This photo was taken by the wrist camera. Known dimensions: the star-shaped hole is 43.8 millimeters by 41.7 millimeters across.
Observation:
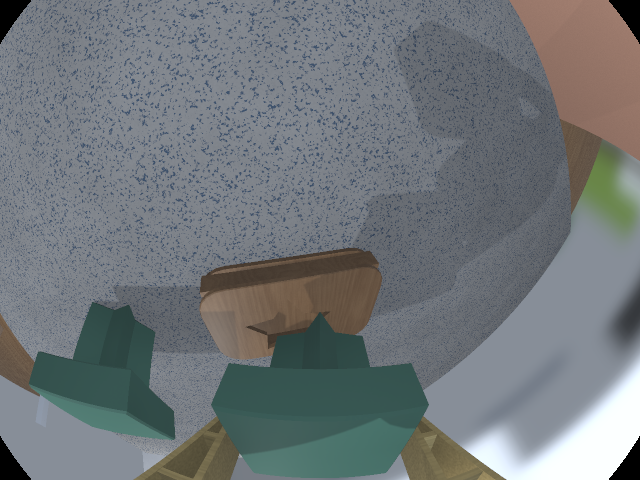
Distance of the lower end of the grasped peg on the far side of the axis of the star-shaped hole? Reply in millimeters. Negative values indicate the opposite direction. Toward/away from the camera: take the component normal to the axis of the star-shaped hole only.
+8.8
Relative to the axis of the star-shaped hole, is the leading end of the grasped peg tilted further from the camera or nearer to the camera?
further
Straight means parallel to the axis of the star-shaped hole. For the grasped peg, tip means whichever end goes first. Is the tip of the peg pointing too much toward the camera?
No
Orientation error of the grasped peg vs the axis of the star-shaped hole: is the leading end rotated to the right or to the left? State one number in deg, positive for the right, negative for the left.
+13.9
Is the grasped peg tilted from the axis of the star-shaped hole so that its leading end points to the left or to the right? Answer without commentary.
right
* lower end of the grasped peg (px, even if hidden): (319, 345)
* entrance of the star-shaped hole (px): (289, 327)
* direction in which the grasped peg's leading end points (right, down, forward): [0.00, -0.27, 0.96]
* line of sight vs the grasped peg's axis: 41.5 degrees
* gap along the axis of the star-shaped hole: 10.7 mm
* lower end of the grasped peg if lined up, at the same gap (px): (294, 345)
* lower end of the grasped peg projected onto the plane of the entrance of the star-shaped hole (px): (314, 329)
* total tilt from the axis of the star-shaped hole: 26.5 degrees
